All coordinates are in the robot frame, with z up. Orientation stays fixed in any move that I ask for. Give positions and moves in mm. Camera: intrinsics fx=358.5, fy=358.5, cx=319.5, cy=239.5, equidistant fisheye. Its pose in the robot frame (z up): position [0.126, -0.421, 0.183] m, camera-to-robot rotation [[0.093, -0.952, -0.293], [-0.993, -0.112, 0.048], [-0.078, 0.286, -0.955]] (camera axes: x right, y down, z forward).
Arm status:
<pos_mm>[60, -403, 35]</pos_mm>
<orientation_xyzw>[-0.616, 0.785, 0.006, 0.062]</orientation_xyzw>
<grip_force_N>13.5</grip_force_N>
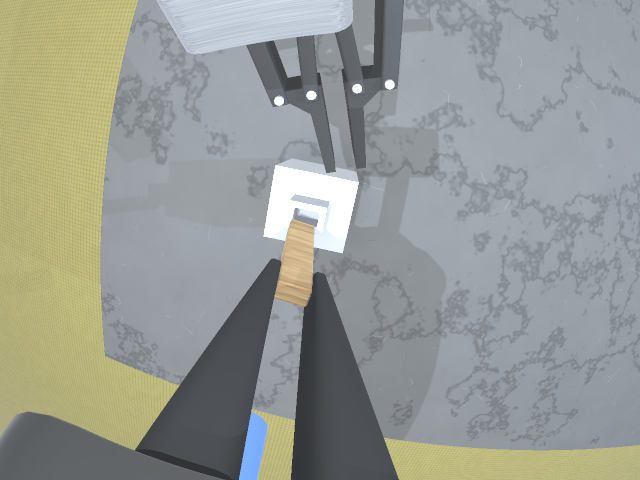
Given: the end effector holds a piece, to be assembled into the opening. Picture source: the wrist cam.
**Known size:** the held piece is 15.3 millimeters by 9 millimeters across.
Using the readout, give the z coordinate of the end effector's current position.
35 mm
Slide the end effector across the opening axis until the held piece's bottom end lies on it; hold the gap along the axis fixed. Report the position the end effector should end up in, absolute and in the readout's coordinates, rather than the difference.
[66, -405, 35]
